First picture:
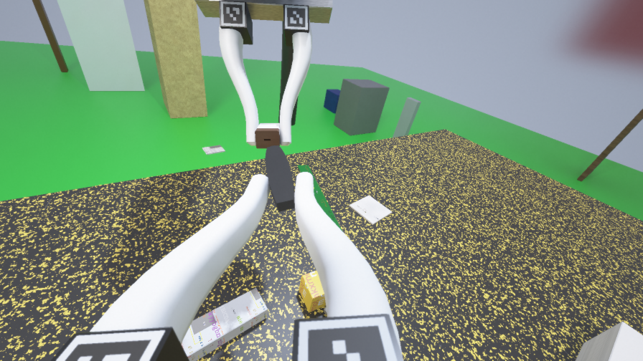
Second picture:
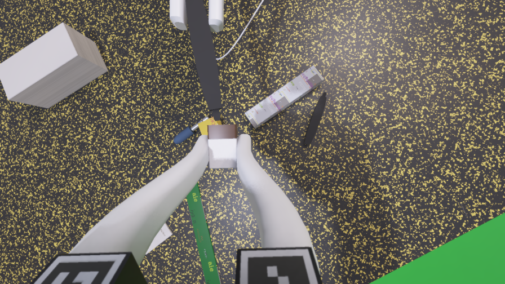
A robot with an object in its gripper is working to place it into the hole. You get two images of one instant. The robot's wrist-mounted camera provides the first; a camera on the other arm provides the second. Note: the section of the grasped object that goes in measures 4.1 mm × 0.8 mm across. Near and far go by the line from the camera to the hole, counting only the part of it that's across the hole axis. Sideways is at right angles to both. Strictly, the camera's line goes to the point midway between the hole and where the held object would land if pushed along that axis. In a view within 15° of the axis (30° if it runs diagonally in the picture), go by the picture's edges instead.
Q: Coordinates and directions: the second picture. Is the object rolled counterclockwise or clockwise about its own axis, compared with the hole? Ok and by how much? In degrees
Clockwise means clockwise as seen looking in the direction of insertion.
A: Can't tell exactly from this view: somewhere between 19° clockwise and 20° counterclockwise. I'd look again from closer, or from another side.

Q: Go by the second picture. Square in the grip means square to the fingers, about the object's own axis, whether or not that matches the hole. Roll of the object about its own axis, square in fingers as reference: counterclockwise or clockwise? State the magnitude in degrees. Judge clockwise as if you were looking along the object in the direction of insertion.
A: Hard to tell from this view: probably between 23° clockwise and 16° counterclockwise. I'd look again from closer, or from another side.

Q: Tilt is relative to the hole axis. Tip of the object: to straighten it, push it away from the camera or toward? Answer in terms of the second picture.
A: Away

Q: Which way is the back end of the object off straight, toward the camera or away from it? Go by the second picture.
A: Away from the camera, by 3°.

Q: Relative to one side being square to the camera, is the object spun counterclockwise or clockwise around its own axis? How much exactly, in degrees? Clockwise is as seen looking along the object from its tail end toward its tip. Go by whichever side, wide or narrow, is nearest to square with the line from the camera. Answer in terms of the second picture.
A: Can't tell exactly from this view: probably between 27° clockwise and 38° counterclockwise. I'd look again from closer, or from another side.

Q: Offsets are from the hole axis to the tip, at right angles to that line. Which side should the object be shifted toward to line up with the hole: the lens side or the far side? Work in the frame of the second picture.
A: the lens side

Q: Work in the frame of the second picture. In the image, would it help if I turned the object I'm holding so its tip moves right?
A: No

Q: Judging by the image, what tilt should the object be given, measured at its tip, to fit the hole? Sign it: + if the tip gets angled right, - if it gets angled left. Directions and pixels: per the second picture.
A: -9°

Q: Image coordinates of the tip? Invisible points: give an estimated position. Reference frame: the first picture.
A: (272, 146)

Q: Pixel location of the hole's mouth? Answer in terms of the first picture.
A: (267, 139)

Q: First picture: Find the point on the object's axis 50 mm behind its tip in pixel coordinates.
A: (280, 178)

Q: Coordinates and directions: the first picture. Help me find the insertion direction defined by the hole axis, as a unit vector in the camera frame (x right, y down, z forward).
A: [-0.09, -0.43, 0.90]

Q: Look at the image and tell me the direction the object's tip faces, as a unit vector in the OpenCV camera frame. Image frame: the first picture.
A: [-0.25, -0.45, 0.86]

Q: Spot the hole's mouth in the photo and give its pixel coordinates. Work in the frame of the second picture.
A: (223, 124)

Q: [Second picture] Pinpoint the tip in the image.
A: (217, 120)

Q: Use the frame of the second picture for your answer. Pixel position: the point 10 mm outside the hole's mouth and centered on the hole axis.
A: (222, 106)

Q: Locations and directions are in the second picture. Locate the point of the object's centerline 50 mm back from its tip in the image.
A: (200, 33)

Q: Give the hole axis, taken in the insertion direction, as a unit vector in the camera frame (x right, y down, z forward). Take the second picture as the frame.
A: [0.02, 1.00, 0.09]

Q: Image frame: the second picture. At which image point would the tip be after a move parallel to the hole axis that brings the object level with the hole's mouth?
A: (217, 124)

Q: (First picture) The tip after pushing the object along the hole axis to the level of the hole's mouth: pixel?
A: (273, 145)

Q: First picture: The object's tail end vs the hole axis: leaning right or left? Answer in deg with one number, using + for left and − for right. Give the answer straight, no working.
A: -9

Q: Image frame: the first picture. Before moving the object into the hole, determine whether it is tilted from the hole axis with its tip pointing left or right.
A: left
